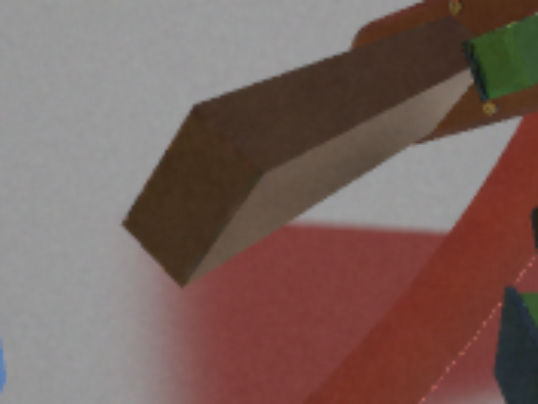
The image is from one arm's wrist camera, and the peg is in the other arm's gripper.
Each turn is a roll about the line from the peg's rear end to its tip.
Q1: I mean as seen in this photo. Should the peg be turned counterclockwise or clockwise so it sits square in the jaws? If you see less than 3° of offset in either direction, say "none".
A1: Clockwise

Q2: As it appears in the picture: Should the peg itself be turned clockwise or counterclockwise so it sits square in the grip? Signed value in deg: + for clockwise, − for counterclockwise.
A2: +31

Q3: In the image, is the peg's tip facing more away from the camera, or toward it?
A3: Toward

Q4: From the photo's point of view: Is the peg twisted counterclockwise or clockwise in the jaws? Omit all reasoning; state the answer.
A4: Counterclockwise
